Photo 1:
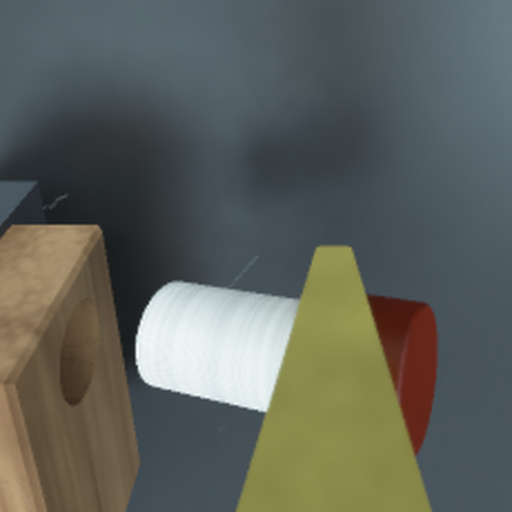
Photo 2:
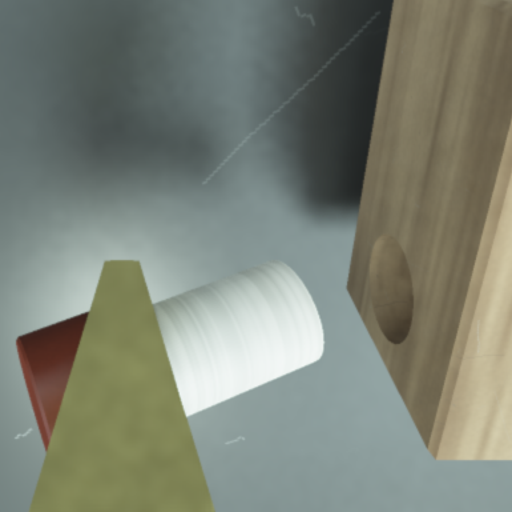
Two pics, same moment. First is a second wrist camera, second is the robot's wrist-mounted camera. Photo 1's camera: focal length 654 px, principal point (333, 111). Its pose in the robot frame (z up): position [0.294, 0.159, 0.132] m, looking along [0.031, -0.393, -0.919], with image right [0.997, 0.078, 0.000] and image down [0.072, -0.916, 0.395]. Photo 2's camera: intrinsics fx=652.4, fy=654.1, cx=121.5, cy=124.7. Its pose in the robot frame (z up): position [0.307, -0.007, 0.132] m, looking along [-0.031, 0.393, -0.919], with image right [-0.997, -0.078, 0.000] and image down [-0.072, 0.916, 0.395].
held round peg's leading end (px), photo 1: (169, 332)
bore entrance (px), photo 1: (80, 350)
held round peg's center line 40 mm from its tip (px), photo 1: (368, 370)
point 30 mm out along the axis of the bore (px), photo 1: (236, 350)
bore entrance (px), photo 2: (389, 288)
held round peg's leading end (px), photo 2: (291, 309)
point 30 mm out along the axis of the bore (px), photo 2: (224, 288)
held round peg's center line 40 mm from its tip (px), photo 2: (87, 390)
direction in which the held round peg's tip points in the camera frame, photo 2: [0.92, -0.26, 0.28]
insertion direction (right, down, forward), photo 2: [1.00, 0.00, 0.00]
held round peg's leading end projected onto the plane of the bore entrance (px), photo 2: (386, 309)
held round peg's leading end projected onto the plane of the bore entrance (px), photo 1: (76, 332)
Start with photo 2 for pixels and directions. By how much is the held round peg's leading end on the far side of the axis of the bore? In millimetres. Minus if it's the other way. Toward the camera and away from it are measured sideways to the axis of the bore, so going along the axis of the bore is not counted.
2.7
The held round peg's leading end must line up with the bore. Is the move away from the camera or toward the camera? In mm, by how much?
toward, 2.7 mm
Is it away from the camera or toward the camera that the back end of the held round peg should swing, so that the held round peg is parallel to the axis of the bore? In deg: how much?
away, 12.6°
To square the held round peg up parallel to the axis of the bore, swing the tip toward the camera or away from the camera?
toward
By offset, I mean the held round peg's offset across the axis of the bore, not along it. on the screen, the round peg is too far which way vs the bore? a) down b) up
a
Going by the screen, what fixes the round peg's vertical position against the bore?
Bring it higher
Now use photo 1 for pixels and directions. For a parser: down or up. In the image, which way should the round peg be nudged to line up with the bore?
down
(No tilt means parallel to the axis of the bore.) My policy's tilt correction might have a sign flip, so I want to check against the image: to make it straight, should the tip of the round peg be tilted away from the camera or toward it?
The tip should be tilted toward the camera.
